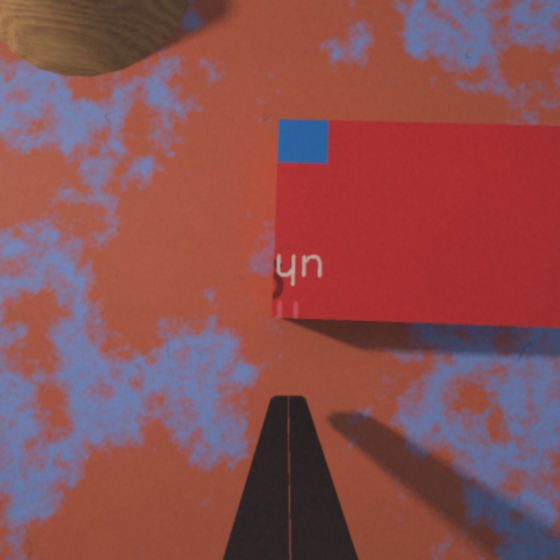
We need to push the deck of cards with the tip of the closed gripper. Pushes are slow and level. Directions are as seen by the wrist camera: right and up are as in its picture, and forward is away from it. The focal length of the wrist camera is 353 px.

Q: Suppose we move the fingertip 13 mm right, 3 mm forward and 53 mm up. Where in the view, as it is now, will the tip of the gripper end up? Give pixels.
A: (329, 221)

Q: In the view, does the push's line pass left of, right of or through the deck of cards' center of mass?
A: Left of it

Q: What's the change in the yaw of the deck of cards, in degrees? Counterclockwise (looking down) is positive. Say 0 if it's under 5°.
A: -26
